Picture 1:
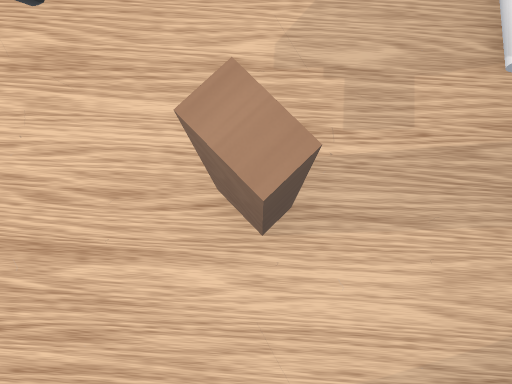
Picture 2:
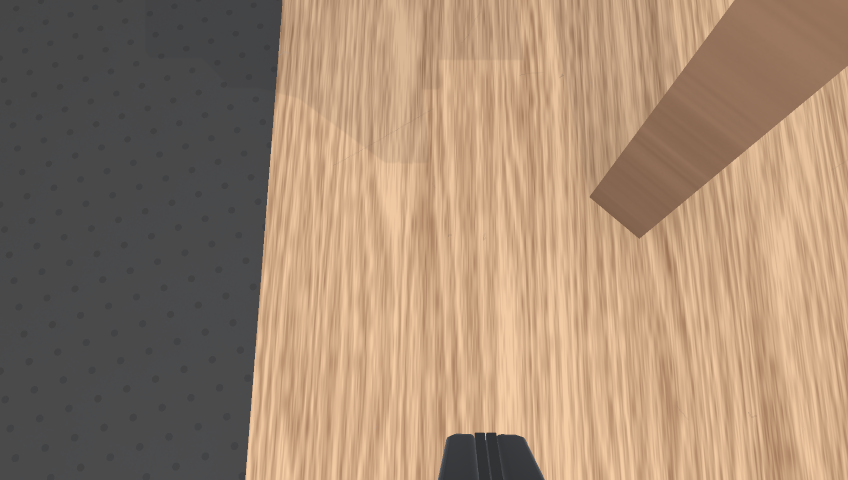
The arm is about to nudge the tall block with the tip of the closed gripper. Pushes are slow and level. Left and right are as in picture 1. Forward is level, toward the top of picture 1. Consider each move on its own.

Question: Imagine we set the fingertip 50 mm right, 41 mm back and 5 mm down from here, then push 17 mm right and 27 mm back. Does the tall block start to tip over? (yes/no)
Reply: yes

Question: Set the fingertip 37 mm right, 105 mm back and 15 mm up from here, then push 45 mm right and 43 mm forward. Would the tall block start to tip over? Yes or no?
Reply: Yes

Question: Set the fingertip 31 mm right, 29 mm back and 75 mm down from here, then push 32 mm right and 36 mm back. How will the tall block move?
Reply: It slides, and turns counterclockwise by about 20° (seen from above).

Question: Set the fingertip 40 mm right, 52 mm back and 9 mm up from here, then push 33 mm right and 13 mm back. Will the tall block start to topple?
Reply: Yes.

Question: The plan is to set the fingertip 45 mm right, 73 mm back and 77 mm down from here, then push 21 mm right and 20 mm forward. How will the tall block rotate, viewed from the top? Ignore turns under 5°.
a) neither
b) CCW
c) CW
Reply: c
